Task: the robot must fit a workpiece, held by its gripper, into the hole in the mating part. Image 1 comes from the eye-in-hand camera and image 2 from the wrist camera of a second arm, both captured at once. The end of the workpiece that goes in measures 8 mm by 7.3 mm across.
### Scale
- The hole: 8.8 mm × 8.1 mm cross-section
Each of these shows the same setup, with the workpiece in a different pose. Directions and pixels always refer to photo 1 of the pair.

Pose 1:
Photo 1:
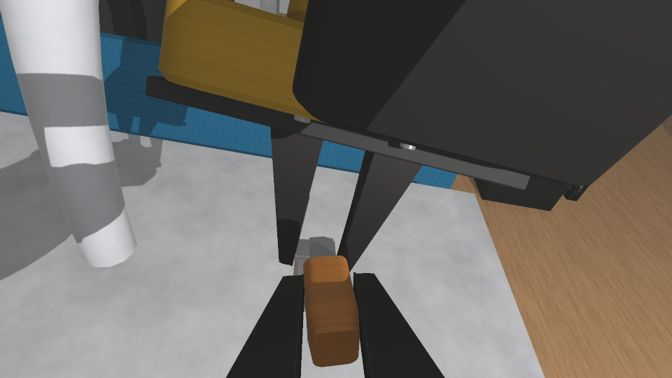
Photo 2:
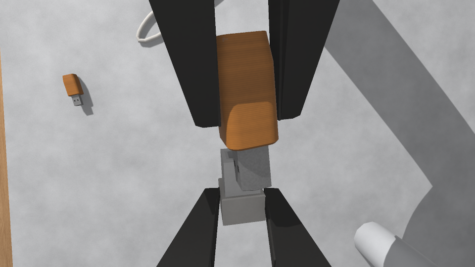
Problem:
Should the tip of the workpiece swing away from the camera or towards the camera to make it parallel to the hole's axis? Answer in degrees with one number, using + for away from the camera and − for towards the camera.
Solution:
1.2
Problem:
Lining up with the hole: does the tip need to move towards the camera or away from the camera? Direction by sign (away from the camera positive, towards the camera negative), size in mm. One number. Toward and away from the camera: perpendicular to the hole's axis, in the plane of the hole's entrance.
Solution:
25.3
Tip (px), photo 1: [321, 246]
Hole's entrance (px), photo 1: [313, 299]

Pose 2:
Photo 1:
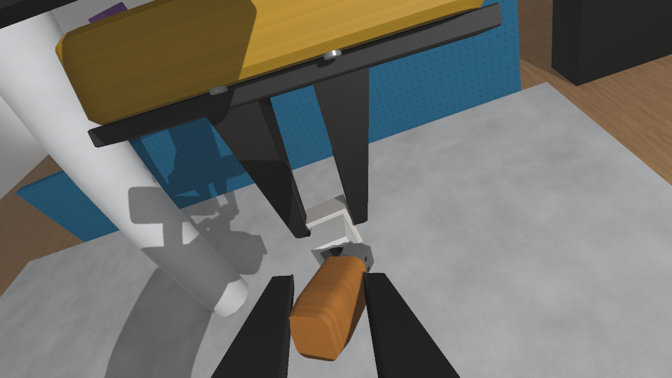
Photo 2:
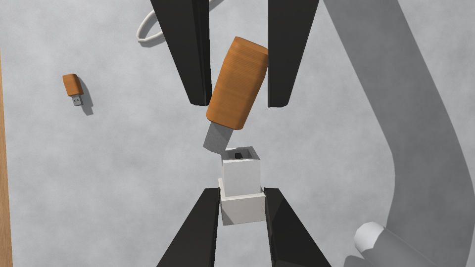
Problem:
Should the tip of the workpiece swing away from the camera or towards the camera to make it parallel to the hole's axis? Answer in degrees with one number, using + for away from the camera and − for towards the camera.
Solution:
-8.8
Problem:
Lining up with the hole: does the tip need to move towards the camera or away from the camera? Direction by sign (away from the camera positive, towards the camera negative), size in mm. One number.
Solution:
3.9
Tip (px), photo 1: [361, 253]
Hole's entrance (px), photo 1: [336, 257]

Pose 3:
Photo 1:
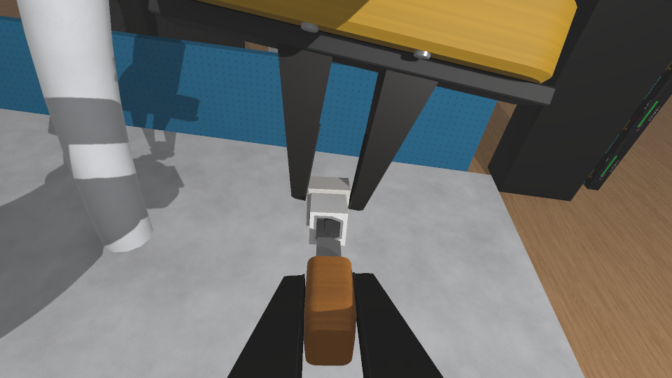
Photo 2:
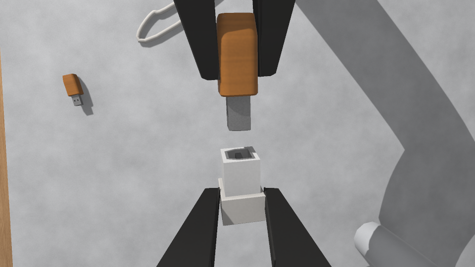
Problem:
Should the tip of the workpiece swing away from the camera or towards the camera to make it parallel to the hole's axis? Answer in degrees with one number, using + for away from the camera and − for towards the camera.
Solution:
0.0
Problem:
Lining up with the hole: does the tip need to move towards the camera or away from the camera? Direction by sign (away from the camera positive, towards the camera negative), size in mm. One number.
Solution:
0.0
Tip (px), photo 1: [328, 247]
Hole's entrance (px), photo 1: [328, 229]

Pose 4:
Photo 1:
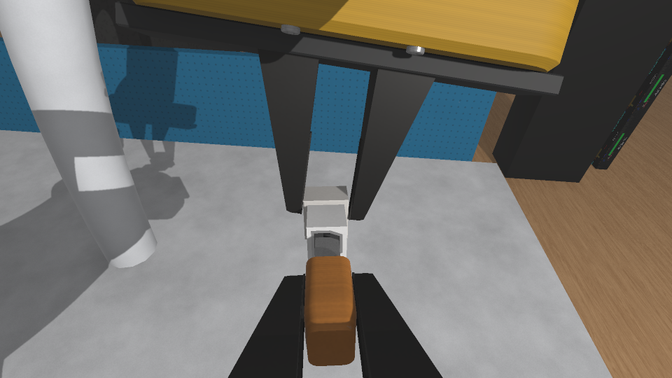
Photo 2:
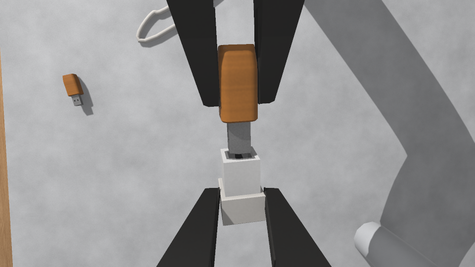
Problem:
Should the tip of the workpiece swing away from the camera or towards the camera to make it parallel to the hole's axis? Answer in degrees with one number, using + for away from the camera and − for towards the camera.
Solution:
0.0
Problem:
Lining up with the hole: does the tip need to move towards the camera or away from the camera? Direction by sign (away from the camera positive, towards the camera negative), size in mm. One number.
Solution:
0.0
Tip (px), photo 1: [327, 247]
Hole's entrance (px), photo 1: [327, 244]

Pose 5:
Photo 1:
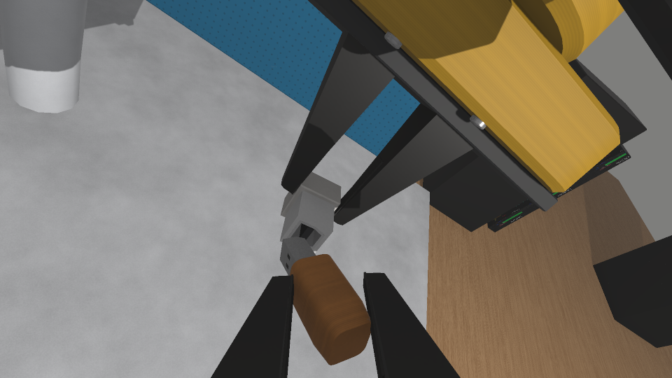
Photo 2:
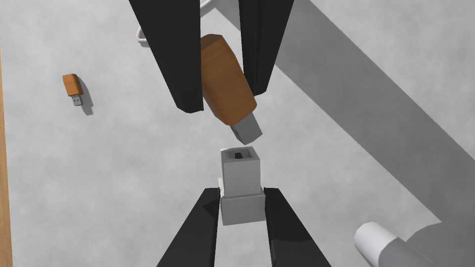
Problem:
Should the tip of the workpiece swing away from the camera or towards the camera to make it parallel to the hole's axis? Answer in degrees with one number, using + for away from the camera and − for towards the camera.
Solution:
-7.7
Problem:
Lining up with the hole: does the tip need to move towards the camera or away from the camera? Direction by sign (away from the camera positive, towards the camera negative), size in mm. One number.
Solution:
1.0
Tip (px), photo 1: [292, 246]
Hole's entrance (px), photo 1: [306, 236]

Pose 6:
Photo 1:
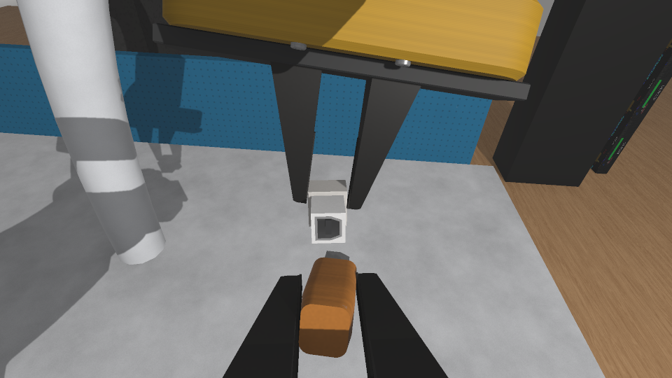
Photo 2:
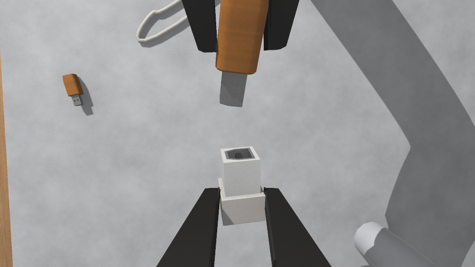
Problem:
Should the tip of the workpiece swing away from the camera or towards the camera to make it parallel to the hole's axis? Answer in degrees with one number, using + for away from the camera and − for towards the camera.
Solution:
-17.5
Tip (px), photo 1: [337, 263]
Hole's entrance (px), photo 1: [328, 228]
